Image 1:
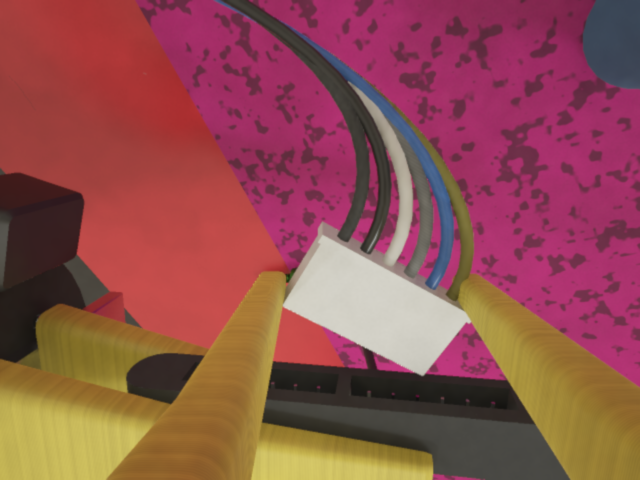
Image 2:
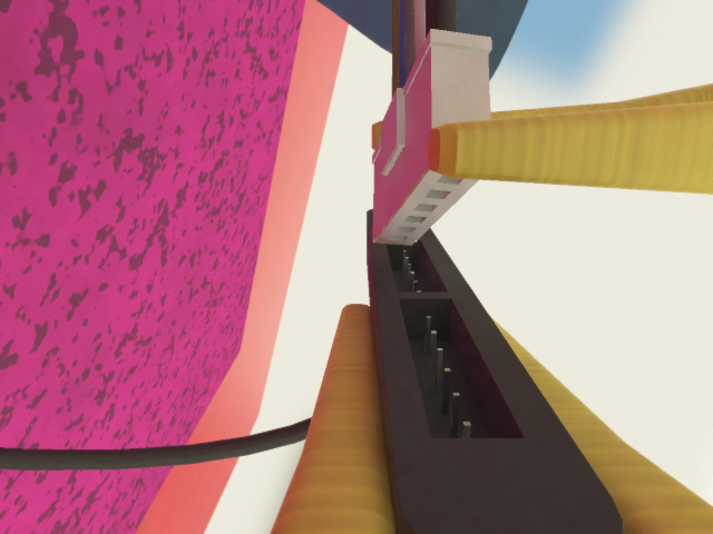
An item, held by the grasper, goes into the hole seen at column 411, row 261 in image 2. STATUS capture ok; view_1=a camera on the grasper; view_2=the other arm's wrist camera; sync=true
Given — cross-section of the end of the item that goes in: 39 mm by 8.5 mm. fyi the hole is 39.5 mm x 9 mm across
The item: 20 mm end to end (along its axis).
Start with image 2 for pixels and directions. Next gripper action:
Tilt the item's back end 2° to the right and 30° toward the viewer, pivoting on its leading end. Roll it 9° clockwise, as seen from its back end. Move the item 0.1 cm to the left and 1.9 cm away from the viewer. Then guide it straight in.
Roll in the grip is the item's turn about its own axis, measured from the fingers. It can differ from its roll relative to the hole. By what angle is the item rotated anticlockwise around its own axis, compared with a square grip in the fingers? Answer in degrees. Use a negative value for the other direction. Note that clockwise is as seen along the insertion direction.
0
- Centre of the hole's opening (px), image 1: (430, 391)
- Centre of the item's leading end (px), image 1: (353, 332)
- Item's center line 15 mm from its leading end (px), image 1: (386, 285)
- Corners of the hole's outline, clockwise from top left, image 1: (351, 375), (509, 388), (519, 410), (349, 395)
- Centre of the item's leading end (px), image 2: (420, 213)
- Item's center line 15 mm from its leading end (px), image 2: (419, 133)
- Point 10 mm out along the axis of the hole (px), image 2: (412, 215)
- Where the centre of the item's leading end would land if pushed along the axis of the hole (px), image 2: (417, 291)
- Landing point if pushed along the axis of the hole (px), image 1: (351, 383)
